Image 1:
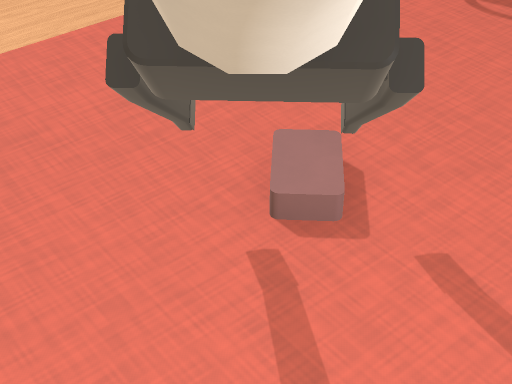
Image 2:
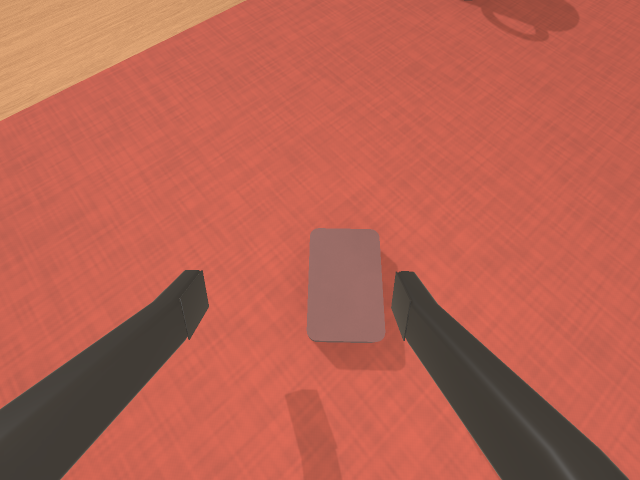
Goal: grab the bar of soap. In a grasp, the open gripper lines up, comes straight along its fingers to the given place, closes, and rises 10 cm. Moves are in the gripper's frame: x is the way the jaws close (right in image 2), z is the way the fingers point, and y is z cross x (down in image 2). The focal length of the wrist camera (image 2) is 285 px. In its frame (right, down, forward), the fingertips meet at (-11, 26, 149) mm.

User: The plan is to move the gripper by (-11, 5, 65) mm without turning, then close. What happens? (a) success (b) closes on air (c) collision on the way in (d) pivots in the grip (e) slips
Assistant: c

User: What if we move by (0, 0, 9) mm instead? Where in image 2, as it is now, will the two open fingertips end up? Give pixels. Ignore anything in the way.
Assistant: (211, 280) and (389, 281)

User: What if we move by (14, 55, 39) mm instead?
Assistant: (257, 323) and (392, 324)

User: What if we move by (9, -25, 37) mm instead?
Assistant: (237, 221) and (398, 222)

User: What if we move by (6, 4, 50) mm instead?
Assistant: (242, 253) and (385, 254)
